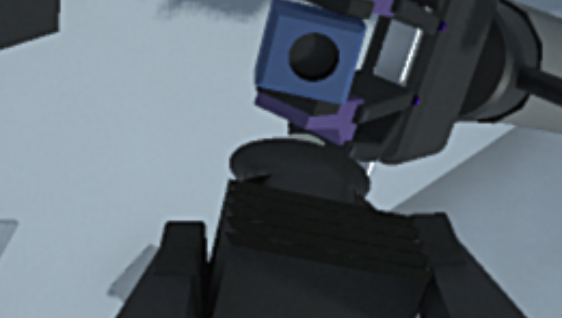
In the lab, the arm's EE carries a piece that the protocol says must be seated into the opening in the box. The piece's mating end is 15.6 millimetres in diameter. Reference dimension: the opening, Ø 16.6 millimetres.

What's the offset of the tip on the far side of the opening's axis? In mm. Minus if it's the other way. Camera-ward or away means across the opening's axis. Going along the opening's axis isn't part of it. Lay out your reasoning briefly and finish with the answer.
Tip at [299, 161], opening at [313, 57]
Gap along the axis ≈ 65.7 mm
Pushed straight in, it lands at [285, 78]
Its miss has a component of 13.8 px away from the camera
Scale that way ≈ 2.97 px/mm
Offset = 13.8 / 2.97 = 4.6 mm
So: 4.6

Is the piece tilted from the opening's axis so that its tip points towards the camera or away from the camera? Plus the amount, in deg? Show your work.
If it were straight, the piece would be seen about 24° from end-on
It's seen about 25° from end-on
Its tail end leans 25 - 24 = 1° away from the camera, so its tip points towards the camera
So: towards, 1 deg

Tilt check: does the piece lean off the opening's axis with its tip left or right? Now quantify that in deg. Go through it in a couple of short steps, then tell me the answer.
Tip at [299, 161]
50 mm back along its center line: [310, 273]
If it were straight, that would be at [318, 270]
The difference has a component of 8.3 px left
At about 5.34 px/mm, that's 8.3 / 5.34 = 1.6 mm
Its tail end leans asin(1.6 / 50) = 2° that way, so its tip points right
So: right, 2 deg

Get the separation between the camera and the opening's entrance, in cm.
25.2 cm

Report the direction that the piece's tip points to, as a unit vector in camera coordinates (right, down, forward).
[-0.04, -0.37, 0.93]

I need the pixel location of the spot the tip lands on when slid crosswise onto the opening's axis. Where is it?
[337, 134]
